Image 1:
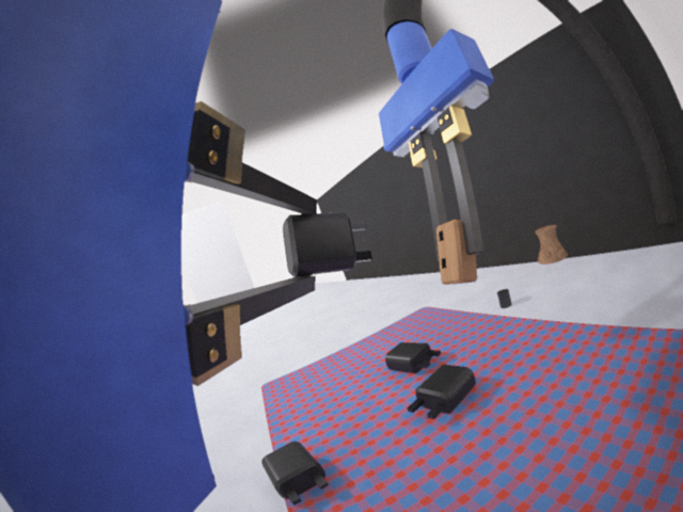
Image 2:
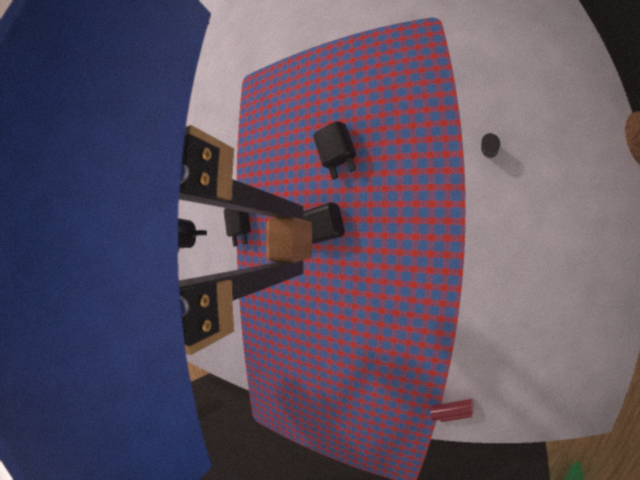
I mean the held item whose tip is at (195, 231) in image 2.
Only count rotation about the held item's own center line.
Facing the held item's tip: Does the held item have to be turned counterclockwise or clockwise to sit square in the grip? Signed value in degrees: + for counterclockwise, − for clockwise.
+15.4

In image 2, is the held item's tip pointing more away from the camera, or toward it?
toward

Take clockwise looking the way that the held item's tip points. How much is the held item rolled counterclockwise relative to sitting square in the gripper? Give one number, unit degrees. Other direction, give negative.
+15.4

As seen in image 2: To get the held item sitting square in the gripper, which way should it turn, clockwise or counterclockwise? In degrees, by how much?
counterclockwise, 15.4°

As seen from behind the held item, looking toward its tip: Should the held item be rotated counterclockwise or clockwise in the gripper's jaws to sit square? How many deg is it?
clockwise, 15.4°
